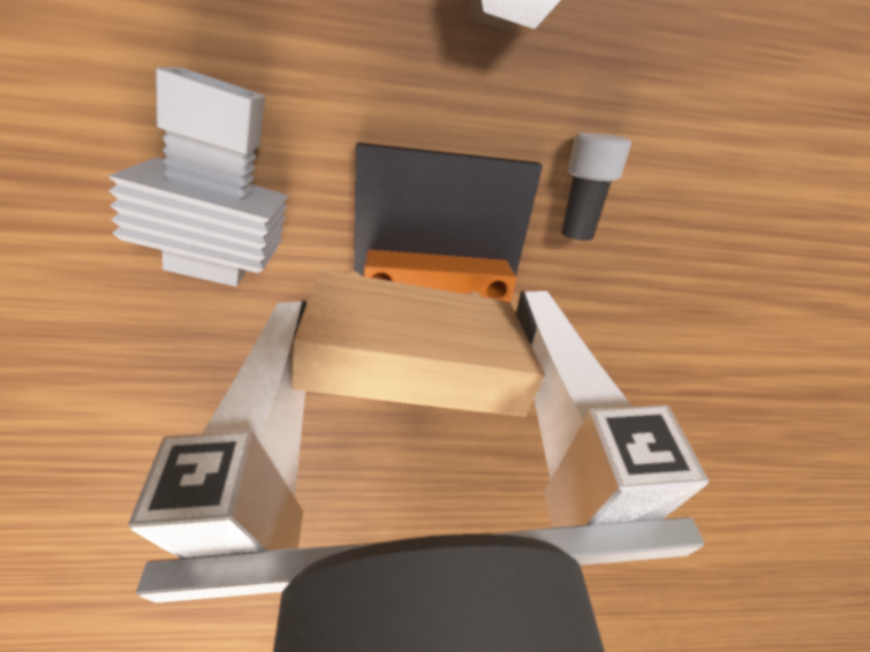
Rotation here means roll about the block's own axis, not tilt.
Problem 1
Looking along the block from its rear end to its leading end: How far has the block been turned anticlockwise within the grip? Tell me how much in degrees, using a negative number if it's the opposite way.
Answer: -13.5
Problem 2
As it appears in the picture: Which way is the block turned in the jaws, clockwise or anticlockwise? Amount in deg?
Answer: 13.5 deg clockwise
